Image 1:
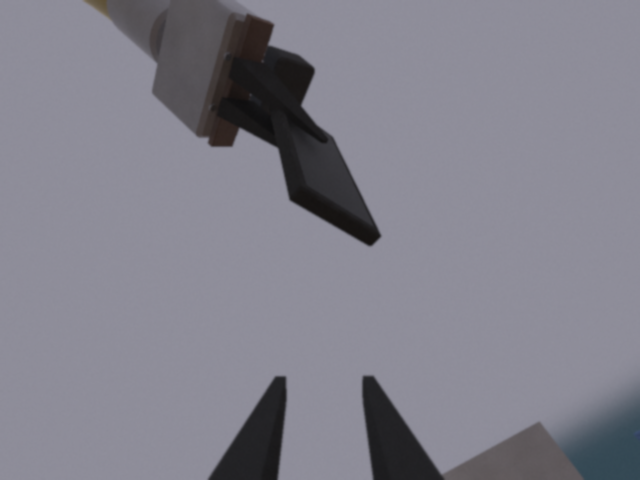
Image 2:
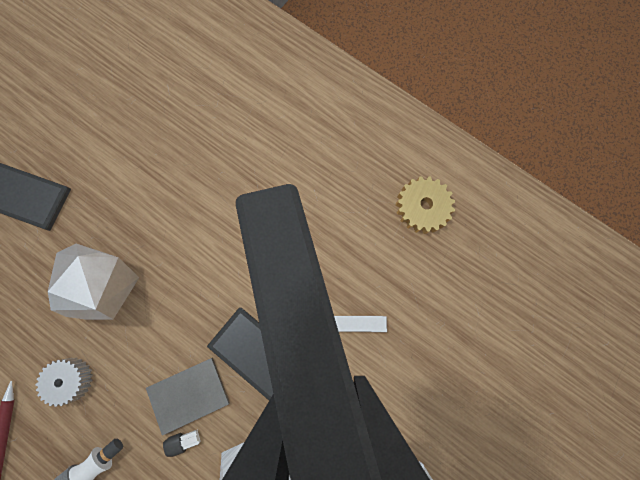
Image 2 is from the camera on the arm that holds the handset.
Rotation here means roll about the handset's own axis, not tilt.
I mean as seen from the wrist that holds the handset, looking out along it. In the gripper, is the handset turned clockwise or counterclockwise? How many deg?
15° counterclockwise
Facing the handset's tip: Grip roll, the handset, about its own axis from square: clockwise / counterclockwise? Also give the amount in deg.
15° clockwise
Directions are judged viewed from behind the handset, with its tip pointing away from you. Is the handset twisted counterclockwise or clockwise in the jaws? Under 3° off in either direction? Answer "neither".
Counterclockwise
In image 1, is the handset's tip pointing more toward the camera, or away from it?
Toward
